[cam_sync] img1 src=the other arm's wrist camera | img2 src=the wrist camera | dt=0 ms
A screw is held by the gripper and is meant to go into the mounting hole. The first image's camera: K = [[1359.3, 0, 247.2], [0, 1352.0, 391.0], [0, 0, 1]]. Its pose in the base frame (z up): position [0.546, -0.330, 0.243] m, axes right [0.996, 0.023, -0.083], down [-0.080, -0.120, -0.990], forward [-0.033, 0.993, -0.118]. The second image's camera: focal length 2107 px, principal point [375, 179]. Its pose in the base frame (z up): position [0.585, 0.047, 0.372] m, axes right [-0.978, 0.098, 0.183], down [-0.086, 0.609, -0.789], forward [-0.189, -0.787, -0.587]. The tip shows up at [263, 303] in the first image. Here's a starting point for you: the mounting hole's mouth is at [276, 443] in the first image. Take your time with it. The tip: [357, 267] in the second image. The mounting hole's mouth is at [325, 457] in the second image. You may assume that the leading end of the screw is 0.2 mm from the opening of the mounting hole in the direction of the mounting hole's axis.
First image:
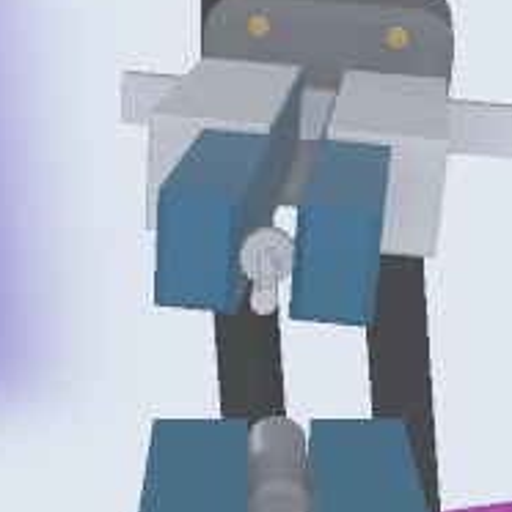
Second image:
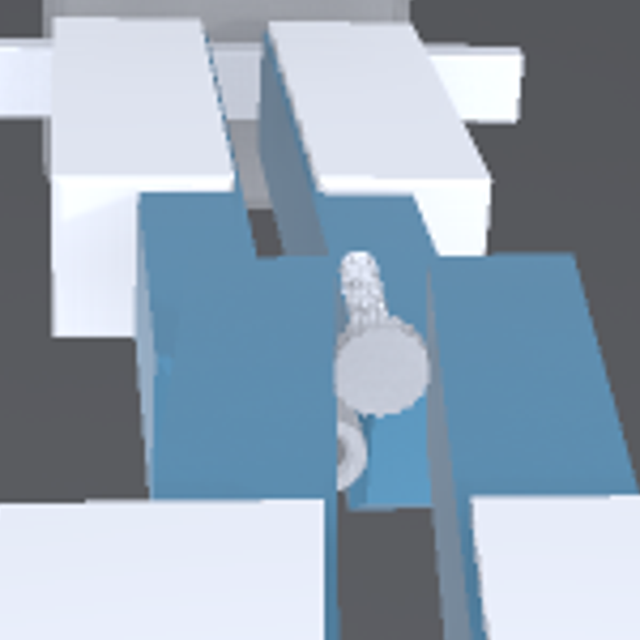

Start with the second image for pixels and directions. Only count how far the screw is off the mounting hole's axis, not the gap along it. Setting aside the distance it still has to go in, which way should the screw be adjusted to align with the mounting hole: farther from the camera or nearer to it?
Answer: Farther
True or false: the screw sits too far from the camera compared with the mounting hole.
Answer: False
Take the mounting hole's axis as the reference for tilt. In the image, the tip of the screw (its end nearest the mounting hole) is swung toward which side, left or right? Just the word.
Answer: right
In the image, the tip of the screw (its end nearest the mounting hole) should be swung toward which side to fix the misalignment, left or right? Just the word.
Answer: left
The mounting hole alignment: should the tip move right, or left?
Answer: left
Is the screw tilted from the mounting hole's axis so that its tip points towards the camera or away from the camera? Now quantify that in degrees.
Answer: away, 2 degrees
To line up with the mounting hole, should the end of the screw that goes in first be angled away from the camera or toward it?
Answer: toward
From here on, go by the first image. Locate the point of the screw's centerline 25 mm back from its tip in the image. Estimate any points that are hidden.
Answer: [268, 253]
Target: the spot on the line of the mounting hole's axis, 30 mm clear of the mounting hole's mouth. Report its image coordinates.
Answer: [273, 373]
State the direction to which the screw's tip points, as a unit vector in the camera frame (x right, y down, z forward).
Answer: [-0.05, 0.40, -0.92]
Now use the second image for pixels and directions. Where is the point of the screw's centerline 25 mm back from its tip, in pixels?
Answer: [381, 371]
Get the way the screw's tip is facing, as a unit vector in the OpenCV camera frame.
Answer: [-0.10, -0.36, 0.93]
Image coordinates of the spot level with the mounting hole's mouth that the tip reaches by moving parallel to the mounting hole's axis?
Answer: [357, 266]
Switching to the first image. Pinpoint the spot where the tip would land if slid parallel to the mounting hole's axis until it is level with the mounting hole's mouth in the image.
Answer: [263, 303]
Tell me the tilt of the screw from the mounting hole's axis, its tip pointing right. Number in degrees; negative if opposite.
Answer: -3
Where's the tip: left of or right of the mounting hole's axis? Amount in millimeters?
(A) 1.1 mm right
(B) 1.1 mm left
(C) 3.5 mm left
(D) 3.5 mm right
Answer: B
